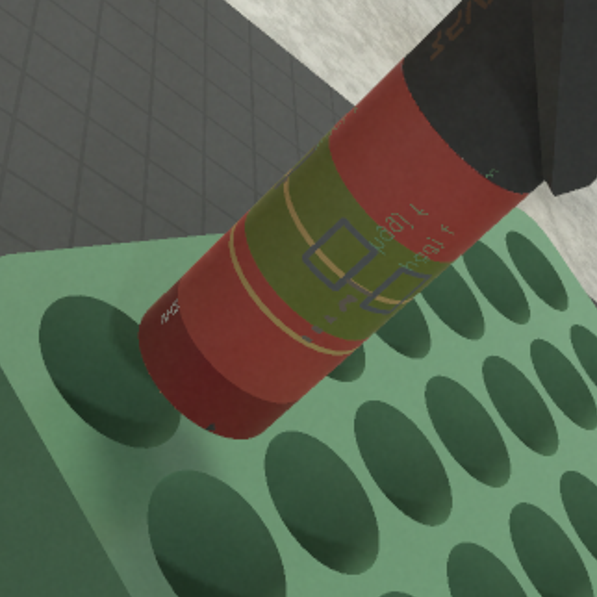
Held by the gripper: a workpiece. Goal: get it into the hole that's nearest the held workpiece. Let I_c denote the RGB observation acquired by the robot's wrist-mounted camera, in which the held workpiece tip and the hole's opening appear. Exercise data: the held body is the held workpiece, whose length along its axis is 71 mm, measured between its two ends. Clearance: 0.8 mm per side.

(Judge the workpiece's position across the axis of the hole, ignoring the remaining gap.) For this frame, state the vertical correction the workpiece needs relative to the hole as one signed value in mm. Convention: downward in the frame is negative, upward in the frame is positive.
+7 mm
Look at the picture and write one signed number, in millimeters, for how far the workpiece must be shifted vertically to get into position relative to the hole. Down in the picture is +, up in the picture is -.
-7 mm
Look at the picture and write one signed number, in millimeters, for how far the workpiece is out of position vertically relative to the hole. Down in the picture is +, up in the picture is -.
+7 mm
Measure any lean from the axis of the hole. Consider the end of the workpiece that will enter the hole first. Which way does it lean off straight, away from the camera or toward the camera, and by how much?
Away from the camera, 1.8°
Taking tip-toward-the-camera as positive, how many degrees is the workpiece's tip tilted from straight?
-1.8 degrees
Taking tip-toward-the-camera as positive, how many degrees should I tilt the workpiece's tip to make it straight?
1.8 degrees
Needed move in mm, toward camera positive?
1 mm
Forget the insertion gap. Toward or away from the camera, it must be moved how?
Toward the camera
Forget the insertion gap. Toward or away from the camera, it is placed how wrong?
Too far away from the camera
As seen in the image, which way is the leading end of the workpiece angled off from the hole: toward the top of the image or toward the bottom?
bottom
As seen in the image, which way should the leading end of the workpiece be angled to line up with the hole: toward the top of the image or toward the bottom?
top
